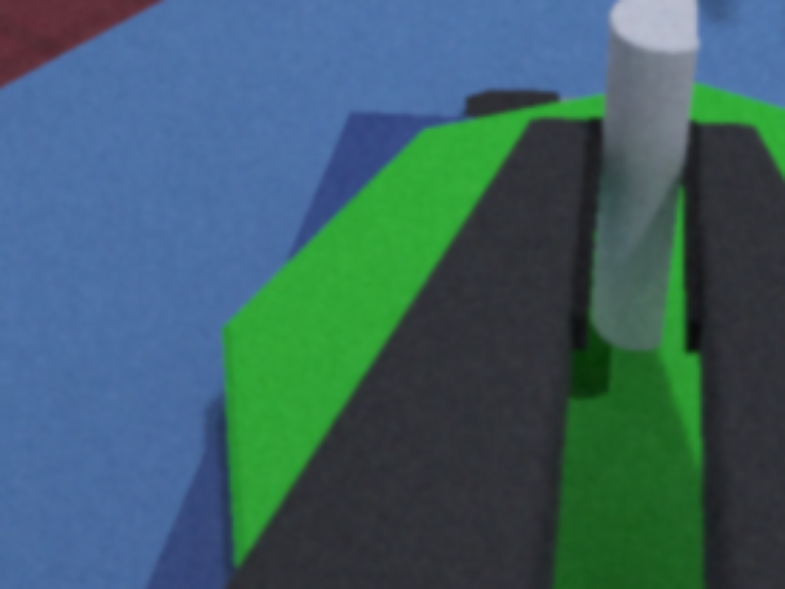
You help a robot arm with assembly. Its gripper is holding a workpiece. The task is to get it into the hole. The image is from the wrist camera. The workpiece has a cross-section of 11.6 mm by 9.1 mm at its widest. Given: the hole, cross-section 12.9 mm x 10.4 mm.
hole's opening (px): [581, 358]
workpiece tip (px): [636, 316]
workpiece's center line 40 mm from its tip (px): [660, 70]
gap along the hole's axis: 6.5 mm
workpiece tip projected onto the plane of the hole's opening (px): [635, 348]
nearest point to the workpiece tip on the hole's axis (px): [581, 326]

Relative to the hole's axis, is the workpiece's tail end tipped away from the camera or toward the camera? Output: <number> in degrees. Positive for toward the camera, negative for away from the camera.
0

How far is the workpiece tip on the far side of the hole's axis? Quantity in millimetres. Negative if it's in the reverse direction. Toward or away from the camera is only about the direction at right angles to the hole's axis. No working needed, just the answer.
1.8

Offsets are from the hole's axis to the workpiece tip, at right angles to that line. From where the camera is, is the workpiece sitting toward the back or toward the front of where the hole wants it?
back

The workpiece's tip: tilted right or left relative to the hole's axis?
left

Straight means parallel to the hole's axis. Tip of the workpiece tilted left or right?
Left
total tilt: 3°
